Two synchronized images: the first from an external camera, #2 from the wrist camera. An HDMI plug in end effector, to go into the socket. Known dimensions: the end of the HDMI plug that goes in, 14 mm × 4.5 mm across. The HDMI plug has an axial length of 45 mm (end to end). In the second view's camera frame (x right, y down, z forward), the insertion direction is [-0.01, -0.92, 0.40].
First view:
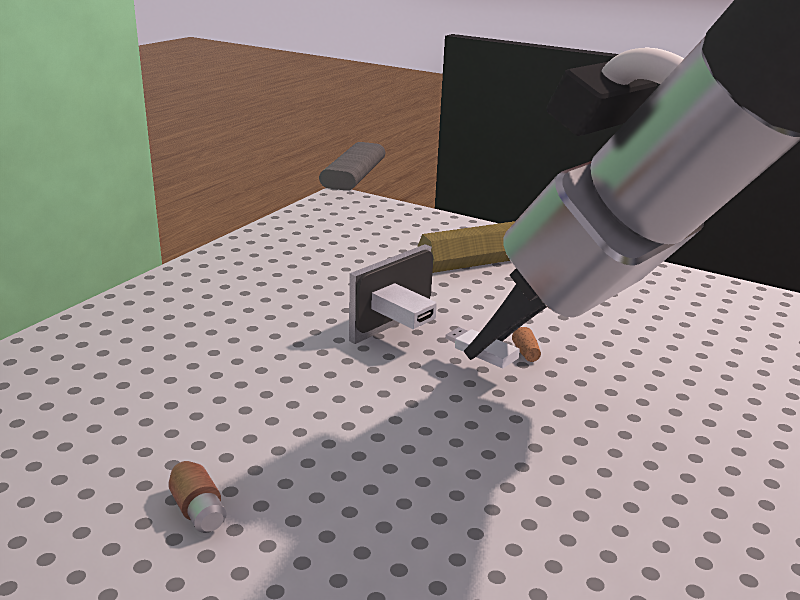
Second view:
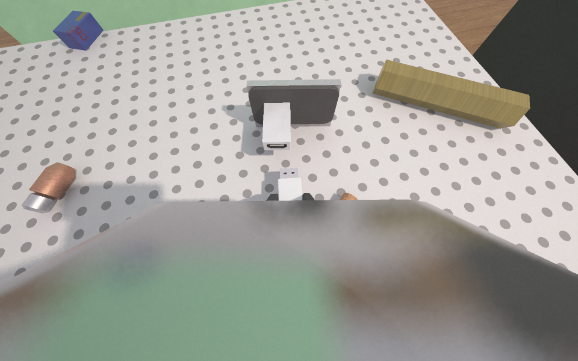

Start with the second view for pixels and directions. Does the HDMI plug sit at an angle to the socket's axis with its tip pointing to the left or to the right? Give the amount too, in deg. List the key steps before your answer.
Tip at [288, 169]
20 mm back along its center line: [290, 193]
If it were straight, that would be at [289, 193]
The difference has a component of 1.1 px to the right
At about 1.33 px/mm, that's 1.1 / 1.33 = 0.8 mm
Its rear end leans asin(0.8 / 20) = 2° that way, so its tip points to the left
Answer: 2° left
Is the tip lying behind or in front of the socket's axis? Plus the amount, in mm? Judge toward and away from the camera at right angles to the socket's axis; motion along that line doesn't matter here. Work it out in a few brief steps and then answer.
The second view: tip at [288, 169], socket at [276, 146]
The first view: tip at [451, 333], socket at [425, 316]
Let g be the gap along the axis, d the offset away from the second view's camera, and s the offset to the right in the second view
s ≈ 9.3 mm
In the second view it looks 17.9 mm out along the axis: 0.84 g + 0.54 d - 0.02 s = 17.9
In the first view it looks 3.0 mm across the axis (down is positive): 0.84 d - 0.54 s = 3.0
Solving: g = 15.4 mm, d = 9.6 mm
Answer: 9.6 mm behind
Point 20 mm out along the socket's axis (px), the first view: [449, 327]
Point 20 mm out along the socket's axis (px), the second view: [276, 169]
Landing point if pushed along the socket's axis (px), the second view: [288, 152]
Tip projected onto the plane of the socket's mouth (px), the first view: [433, 325]
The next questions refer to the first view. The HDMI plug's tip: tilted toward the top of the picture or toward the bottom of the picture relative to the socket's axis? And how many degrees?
3° down
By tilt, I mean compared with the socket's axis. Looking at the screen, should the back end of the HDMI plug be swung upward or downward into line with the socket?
downward
